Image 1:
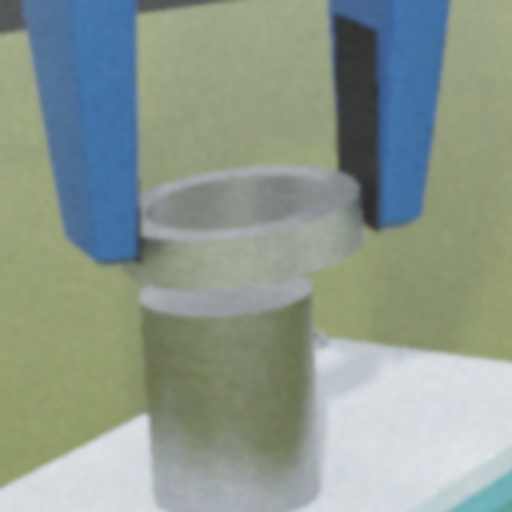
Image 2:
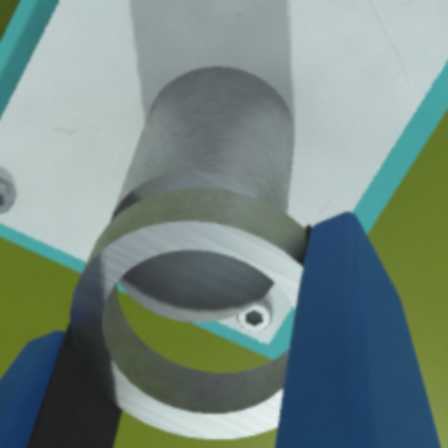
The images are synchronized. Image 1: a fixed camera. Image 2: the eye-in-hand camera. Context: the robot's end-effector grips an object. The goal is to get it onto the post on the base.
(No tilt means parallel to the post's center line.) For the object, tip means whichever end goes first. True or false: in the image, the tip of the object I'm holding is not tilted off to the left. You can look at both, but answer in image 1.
True
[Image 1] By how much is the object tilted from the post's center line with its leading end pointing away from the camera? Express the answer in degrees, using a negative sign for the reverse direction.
1
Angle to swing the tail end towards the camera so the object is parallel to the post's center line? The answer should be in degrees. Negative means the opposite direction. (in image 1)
-1
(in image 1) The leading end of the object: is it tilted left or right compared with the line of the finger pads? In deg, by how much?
Right, 5°
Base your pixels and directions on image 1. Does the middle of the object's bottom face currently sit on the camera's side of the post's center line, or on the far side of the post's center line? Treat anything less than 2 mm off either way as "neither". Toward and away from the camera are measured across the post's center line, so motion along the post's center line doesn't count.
Camera's side
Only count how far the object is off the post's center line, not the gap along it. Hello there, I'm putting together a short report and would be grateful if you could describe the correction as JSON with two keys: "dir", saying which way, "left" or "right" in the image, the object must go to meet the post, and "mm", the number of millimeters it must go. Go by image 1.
{"dir": "left", "mm": 3.0}
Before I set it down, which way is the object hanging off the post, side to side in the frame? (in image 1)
Right
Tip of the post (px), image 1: (225, 291)
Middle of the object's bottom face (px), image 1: (243, 251)
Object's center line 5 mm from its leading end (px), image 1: (238, 218)
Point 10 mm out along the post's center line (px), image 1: (221, 226)
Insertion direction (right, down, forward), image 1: [0.07, 0.93, 0.36]
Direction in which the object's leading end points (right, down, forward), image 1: [0.14, 0.91, 0.38]
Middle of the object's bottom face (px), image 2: (212, 295)
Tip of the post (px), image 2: (194, 248)
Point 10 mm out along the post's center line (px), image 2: (184, 293)
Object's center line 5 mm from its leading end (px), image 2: (205, 320)
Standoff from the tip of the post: 6.8 mm
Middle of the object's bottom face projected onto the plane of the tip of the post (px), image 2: (218, 265)
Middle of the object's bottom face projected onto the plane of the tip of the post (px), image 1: (245, 295)
